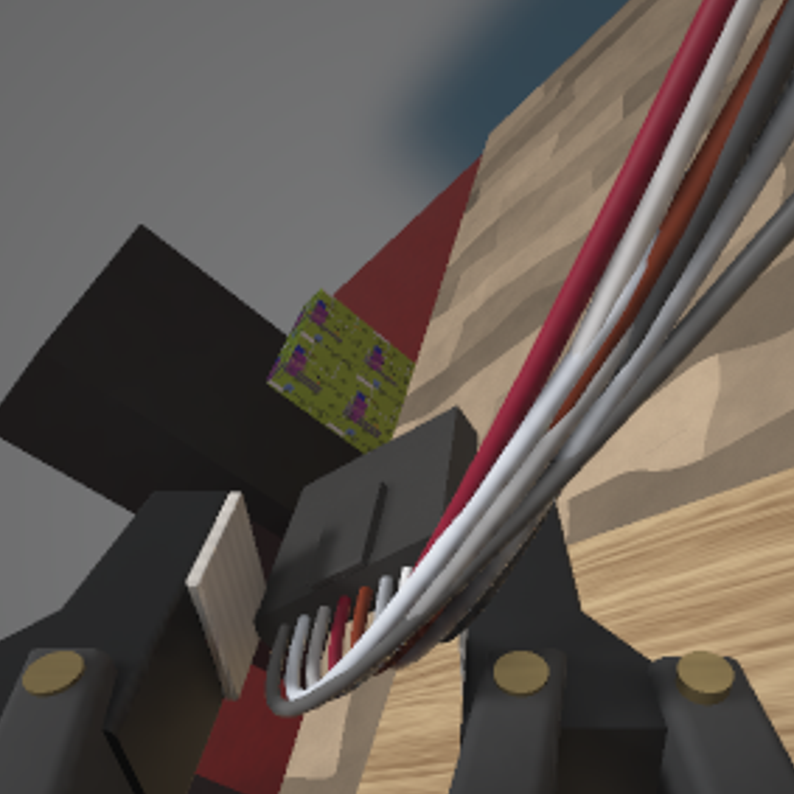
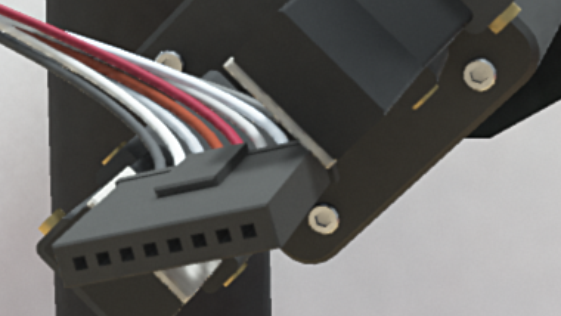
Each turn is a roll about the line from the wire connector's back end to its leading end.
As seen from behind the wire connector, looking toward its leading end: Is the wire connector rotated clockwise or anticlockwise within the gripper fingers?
Anticlockwise
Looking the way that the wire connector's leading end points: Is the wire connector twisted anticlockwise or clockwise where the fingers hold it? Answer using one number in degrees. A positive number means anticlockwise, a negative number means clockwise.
31
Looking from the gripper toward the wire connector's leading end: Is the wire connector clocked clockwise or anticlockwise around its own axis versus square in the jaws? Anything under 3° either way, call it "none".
Anticlockwise
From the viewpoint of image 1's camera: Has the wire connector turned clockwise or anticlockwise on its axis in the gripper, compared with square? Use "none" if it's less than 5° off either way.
Anticlockwise
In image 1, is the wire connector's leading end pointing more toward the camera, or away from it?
Away
